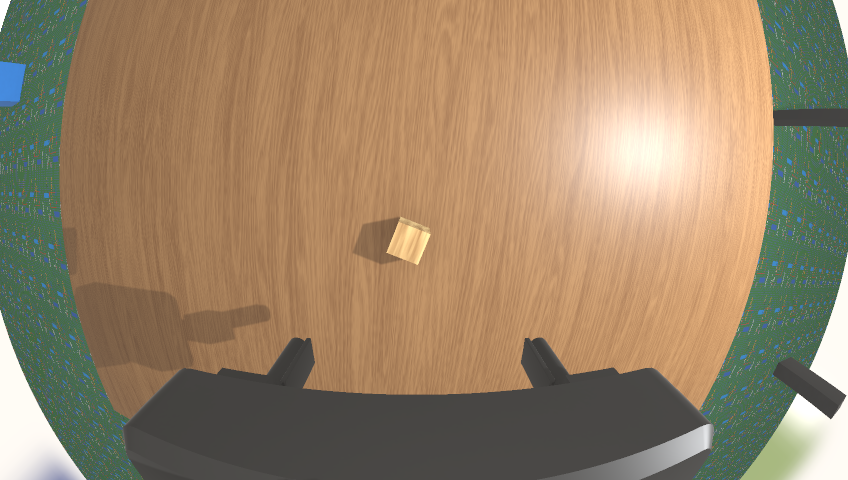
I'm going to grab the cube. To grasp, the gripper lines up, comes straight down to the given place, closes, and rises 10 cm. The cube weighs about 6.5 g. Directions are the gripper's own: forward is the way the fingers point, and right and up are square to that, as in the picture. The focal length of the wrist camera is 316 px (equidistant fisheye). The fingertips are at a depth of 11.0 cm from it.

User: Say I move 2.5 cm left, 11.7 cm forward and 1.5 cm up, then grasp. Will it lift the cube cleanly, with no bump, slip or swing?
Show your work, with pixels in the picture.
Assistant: Open fingertips: (327, 241) and (438, 242)
Their height above the table: 0.6 cm
Way in: clear.
The fingers overlap it by 1.6 cm from their tips.
Width at the pads: 2.3 cm
Once gripped, the pads press on it about 5° from head-on.
Weight: about 6.5 g
Center of mass: (408, 239), 0.3 cm horizontally from the middle of where it's gripped
The pads can hold that.
Answer: Yes.

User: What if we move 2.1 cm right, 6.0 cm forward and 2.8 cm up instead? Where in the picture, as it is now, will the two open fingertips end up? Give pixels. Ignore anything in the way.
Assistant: (382, 241) and (531, 242)

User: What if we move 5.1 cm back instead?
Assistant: (261, 449) and (575, 448)

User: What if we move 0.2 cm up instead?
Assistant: (312, 346) and (523, 346)

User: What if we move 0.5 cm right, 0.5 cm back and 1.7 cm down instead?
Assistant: (327, 392) and (530, 390)

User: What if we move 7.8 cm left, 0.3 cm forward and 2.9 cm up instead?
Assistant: (154, 267) and (307, 274)

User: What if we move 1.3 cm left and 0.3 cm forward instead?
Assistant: (285, 344) and (488, 348)

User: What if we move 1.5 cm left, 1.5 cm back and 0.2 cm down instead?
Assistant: (263, 371) and (490, 380)

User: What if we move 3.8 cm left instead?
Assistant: (230, 340) and (422, 354)
